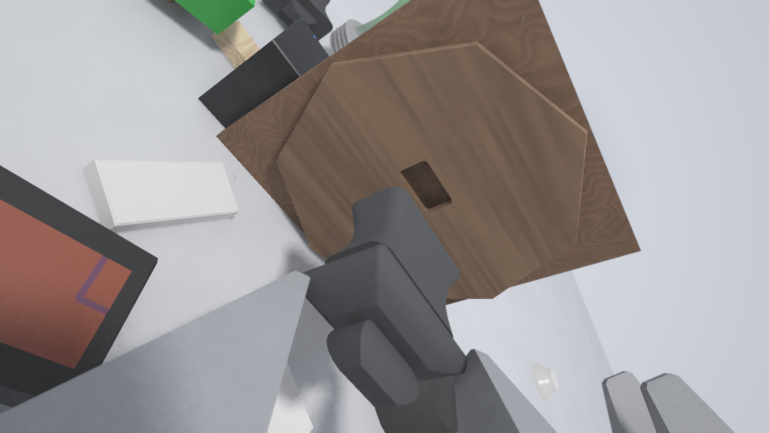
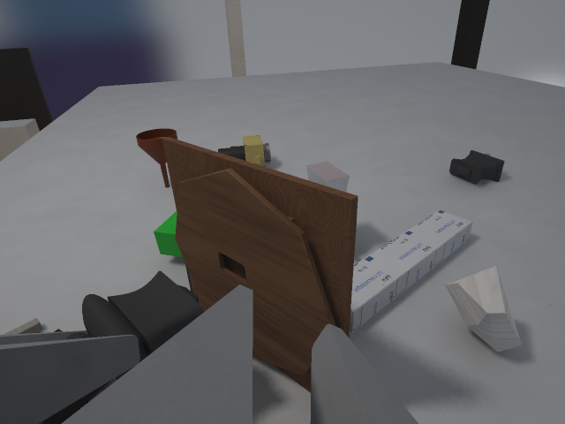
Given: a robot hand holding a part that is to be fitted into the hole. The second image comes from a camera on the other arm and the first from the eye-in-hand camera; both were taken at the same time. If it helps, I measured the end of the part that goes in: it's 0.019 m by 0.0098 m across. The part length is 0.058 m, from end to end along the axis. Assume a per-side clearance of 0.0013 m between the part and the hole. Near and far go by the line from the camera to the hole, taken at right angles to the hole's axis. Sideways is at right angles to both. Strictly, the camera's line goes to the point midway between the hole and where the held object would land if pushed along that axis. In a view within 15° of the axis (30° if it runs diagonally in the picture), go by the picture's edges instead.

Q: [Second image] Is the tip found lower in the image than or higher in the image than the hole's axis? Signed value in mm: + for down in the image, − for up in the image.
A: 2

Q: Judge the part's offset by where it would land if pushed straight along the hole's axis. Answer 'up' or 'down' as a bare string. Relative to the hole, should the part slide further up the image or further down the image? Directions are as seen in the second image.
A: up

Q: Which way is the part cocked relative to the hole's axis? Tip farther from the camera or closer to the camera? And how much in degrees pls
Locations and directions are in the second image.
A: Closer, 2°

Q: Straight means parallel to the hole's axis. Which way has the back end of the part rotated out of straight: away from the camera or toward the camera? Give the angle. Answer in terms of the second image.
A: Away from the camera, 2°

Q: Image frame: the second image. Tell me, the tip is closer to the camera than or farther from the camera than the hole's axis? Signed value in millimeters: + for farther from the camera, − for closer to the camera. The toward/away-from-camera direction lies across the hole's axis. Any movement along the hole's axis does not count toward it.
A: 2

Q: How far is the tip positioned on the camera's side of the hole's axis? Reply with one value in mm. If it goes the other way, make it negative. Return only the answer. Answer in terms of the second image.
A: -2

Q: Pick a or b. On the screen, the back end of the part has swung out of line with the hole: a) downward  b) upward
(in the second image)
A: b

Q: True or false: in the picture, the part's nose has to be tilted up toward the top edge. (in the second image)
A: True

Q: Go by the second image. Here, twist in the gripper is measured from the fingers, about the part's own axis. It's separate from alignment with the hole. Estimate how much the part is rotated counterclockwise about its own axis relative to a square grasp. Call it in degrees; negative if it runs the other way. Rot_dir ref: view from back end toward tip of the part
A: -31

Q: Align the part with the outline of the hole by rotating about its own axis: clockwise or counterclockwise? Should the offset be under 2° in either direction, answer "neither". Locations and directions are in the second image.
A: neither
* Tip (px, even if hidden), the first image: (409, 232)
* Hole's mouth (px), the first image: (425, 187)
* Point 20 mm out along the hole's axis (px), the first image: (420, 219)
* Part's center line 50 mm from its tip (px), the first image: (376, 357)
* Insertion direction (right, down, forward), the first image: [0.18, -0.60, 0.78]
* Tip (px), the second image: (192, 296)
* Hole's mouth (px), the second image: (232, 267)
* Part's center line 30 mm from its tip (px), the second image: (135, 329)
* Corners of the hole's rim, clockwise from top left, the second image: (217, 250), (244, 266), (246, 285), (220, 269)
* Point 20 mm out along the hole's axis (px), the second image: (202, 286)
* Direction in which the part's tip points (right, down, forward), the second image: [0.71, -0.37, 0.60]
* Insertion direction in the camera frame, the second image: [0.67, -0.38, 0.63]
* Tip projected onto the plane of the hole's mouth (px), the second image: (231, 271)
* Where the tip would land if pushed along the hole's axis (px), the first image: (418, 189)
